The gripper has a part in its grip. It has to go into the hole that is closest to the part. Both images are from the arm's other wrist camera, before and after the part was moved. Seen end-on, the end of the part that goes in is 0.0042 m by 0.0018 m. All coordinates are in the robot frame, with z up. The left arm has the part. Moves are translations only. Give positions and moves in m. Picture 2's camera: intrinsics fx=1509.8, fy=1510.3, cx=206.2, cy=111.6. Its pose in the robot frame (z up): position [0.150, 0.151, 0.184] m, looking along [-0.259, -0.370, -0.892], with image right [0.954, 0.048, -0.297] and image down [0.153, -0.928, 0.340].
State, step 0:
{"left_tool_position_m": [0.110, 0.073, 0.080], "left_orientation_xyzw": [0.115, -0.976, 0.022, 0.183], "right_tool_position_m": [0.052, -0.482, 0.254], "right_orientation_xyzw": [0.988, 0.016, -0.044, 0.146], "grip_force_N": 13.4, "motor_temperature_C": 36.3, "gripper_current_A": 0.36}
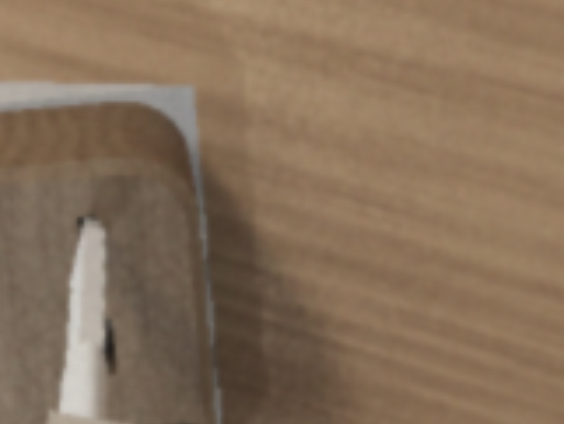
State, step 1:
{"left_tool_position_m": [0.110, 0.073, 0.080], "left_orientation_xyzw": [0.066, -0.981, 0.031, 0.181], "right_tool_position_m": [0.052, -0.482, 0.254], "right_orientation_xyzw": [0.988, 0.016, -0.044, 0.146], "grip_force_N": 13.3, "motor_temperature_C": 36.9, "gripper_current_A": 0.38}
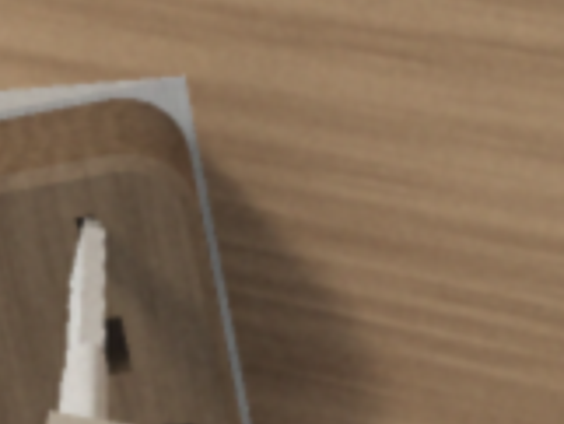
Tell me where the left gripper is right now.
[0.110, 0.073, 0.080]
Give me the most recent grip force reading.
13.3 N
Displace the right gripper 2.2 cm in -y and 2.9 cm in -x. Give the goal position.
[0.023, -0.504, 0.254]
